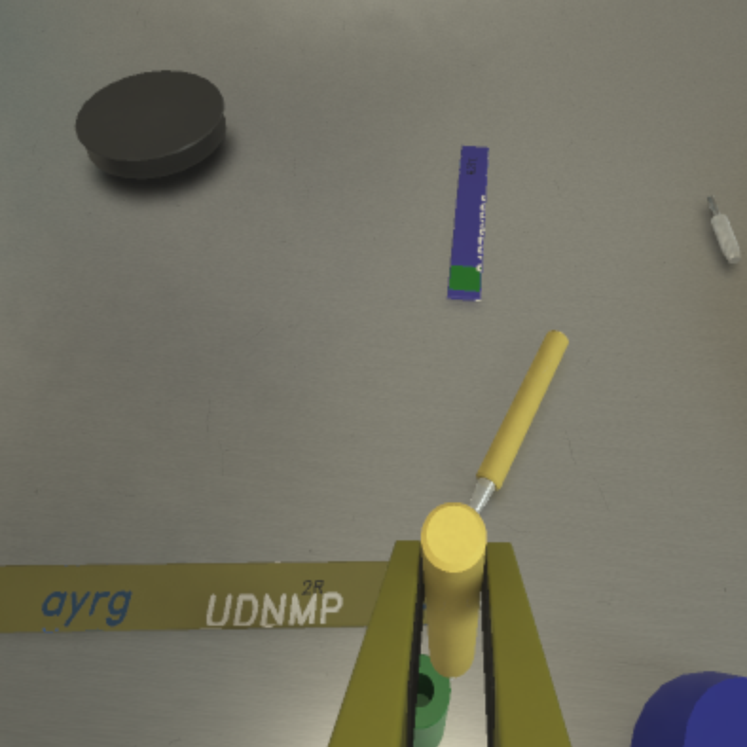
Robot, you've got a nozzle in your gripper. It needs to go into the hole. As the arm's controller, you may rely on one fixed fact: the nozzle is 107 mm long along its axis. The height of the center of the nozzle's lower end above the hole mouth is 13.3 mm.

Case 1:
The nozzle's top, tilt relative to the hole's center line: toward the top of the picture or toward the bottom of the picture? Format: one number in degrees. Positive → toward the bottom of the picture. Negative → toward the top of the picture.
+1

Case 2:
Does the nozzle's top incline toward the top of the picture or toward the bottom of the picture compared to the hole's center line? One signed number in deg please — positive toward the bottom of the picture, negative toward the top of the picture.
+1

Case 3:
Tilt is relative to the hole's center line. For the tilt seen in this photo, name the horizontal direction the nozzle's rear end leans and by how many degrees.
Left, 2°

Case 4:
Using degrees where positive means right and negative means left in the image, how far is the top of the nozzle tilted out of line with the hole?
-2°

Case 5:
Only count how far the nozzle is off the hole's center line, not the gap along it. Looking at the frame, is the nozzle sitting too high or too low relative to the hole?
Too high

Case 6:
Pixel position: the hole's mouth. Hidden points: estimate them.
(420, 690)

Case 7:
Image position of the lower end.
(451, 676)

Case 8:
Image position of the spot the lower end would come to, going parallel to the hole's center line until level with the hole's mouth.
(449, 687)
